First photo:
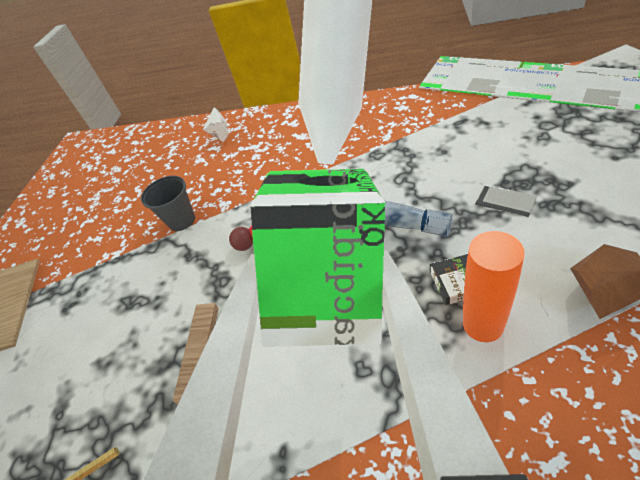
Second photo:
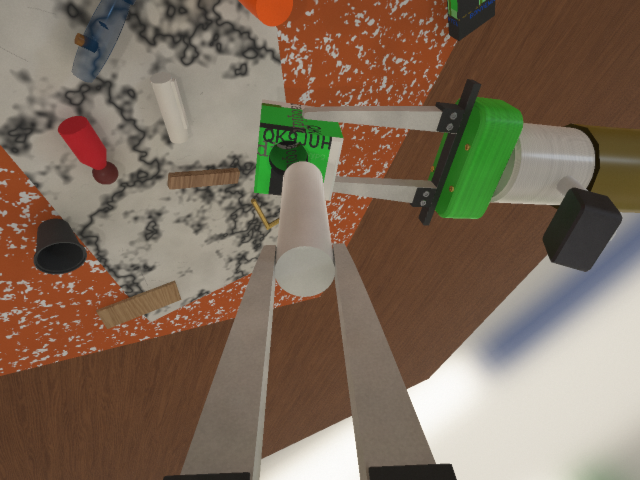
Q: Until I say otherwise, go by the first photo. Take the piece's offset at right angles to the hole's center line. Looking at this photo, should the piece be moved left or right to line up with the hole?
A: It should be moved right.
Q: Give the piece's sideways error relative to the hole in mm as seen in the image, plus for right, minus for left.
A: -1 mm
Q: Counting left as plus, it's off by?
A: 1 mm
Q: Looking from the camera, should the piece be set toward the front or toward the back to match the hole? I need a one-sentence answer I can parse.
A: It should be set toward the back.
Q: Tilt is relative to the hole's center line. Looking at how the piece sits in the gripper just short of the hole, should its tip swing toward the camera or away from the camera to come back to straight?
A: Its tip should swing 3° away from the camera.
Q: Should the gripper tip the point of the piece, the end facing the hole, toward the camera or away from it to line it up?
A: Away from it
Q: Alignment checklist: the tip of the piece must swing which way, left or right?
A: right
